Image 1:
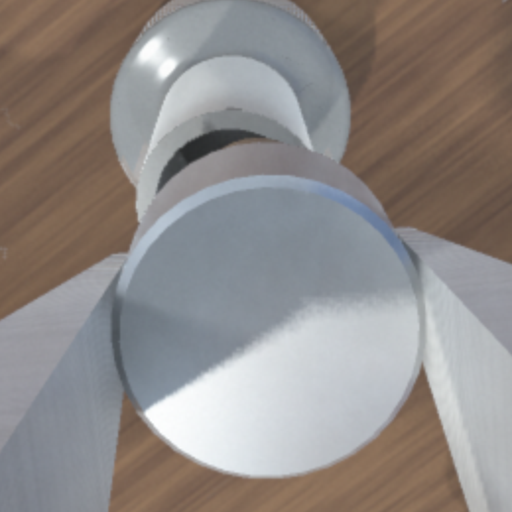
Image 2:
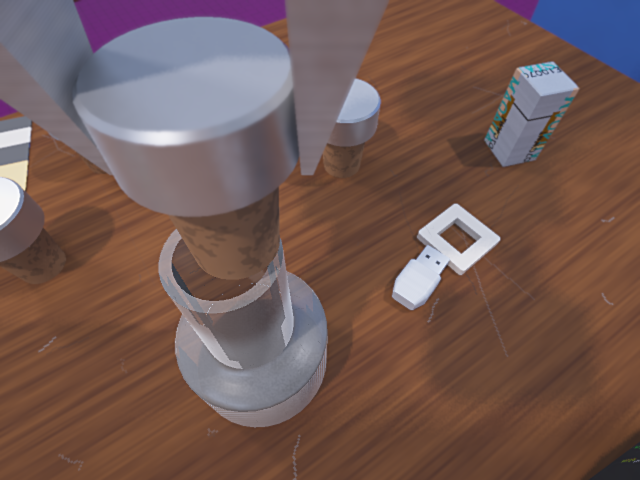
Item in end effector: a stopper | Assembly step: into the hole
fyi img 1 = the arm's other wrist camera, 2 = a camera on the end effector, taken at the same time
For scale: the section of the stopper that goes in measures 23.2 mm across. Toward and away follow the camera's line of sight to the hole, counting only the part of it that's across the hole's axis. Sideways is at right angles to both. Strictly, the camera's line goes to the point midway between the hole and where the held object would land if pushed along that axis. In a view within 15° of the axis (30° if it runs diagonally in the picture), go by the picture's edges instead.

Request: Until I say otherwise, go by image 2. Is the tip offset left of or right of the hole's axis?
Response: Right
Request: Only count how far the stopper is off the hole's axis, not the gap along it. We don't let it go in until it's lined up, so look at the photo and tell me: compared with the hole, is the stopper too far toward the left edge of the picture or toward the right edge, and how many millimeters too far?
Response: Toward the right edge, 4 mm
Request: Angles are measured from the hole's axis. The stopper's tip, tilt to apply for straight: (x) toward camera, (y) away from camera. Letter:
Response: y
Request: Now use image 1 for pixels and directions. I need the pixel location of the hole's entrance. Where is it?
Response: (230,201)
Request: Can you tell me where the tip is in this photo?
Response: (258,202)
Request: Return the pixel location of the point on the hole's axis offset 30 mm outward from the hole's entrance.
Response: (230,289)
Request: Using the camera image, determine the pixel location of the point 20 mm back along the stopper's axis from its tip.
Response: (262,248)
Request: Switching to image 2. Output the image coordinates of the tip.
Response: (237,242)
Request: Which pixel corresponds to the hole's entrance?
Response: (221,255)
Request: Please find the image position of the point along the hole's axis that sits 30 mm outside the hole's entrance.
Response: (186,170)
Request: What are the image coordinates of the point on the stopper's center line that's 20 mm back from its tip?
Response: (219,182)
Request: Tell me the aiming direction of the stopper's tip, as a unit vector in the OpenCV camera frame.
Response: [0.00, 0.60, 0.80]
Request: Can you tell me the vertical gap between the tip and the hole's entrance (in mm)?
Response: 4
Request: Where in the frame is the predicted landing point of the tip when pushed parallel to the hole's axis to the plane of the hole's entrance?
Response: (240,252)
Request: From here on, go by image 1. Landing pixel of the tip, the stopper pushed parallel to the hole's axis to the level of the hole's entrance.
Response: (257,192)
